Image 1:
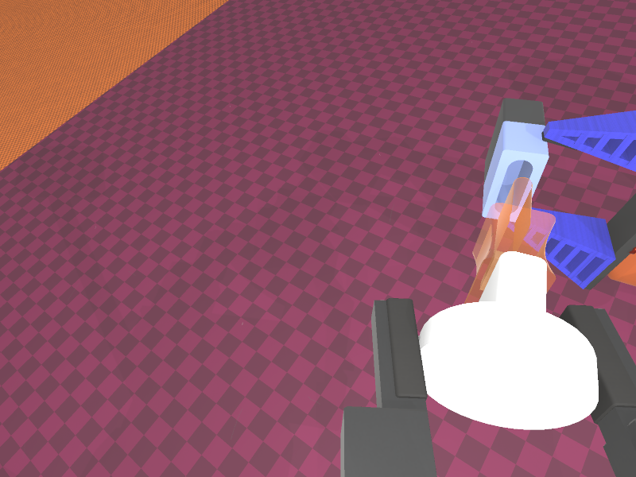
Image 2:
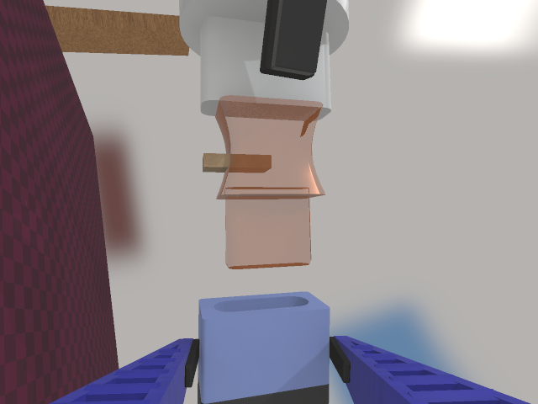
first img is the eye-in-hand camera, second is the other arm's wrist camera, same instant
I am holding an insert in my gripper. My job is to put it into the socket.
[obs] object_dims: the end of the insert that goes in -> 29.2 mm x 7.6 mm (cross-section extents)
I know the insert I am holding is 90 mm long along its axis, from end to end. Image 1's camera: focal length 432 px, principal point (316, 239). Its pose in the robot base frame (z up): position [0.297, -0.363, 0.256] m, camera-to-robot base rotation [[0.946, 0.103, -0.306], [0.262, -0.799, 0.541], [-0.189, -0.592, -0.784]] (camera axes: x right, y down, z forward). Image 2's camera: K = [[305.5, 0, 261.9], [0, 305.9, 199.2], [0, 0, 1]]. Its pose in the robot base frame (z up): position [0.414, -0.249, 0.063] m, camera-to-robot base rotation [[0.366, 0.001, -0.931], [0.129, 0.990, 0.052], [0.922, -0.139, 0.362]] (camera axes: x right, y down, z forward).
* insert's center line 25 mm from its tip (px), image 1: (510, 241)
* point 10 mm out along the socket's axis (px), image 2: (262, 273)
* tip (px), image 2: (269, 265)
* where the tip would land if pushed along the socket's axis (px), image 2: (269, 302)

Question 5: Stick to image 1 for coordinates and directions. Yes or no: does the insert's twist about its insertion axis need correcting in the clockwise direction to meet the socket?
No

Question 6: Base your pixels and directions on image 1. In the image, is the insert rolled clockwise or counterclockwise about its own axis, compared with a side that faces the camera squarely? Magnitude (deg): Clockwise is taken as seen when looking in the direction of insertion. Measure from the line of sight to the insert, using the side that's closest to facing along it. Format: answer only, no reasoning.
13.7° clockwise

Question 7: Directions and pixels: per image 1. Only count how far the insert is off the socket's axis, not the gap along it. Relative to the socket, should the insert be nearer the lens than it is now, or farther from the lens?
Farther

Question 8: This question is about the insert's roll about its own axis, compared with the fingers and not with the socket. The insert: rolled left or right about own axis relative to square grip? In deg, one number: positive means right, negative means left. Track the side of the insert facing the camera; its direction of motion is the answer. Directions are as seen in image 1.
-1.2
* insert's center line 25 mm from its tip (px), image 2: (268, 191)

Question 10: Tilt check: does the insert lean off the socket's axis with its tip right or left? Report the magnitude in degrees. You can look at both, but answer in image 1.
3.7° right

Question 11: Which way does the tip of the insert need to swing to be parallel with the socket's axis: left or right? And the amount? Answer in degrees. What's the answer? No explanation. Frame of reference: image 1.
3.7° left
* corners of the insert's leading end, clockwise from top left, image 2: (227, 266), (304, 262), (312, 265), (230, 269)
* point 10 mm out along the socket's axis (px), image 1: (513, 202)
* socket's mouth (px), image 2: (262, 303)
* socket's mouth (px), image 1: (512, 188)
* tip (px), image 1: (514, 201)
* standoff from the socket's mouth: 12.4 mm
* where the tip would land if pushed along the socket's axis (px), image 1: (514, 184)
